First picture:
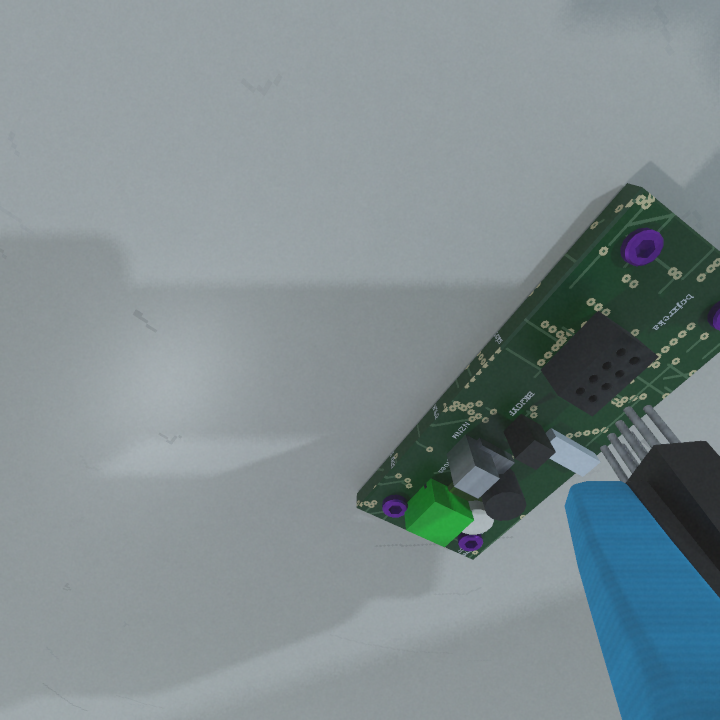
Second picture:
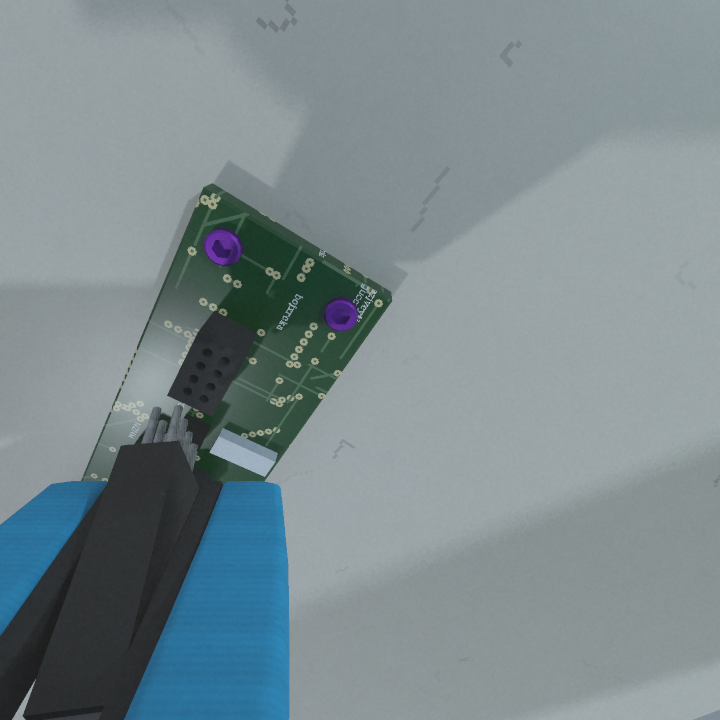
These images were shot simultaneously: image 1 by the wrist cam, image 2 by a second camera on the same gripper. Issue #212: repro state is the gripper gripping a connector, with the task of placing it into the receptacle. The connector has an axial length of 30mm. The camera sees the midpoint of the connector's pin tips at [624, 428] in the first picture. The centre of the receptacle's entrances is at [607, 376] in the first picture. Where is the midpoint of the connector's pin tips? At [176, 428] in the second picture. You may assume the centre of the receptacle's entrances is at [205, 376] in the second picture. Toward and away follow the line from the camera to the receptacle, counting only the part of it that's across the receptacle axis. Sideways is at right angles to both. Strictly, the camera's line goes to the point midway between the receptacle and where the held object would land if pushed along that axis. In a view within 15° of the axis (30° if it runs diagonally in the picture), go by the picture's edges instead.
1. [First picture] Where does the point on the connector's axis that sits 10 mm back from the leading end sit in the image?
[675, 498]
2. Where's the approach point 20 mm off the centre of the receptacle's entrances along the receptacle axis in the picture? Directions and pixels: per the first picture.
[701, 479]
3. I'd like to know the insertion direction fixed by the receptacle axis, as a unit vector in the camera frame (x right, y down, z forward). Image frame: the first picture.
[0.01, -0.49, 0.87]
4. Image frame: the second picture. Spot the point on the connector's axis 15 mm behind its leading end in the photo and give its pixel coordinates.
[147, 542]
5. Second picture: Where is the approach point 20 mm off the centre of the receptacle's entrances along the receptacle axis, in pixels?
[143, 479]
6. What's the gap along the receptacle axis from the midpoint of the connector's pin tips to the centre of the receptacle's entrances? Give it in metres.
0.009 m
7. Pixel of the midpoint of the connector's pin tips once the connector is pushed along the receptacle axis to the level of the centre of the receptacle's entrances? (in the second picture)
[199, 390]
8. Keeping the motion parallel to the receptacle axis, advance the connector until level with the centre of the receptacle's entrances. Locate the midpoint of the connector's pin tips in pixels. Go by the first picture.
[593, 390]
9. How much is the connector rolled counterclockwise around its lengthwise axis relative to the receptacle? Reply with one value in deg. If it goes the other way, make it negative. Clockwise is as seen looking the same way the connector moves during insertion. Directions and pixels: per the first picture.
32
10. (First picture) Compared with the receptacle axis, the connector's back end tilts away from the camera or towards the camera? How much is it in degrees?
14° away
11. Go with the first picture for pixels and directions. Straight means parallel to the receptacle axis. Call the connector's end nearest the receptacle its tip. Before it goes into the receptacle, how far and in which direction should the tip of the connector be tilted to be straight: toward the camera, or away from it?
14° away from the camera
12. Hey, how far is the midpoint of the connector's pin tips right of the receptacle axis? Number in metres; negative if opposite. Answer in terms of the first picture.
-0.003
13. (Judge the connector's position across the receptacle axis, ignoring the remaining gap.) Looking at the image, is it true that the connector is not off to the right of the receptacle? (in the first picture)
Yes
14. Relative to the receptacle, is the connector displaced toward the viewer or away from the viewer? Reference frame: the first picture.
Away from the viewer
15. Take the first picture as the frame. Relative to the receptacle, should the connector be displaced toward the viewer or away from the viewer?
Toward the viewer
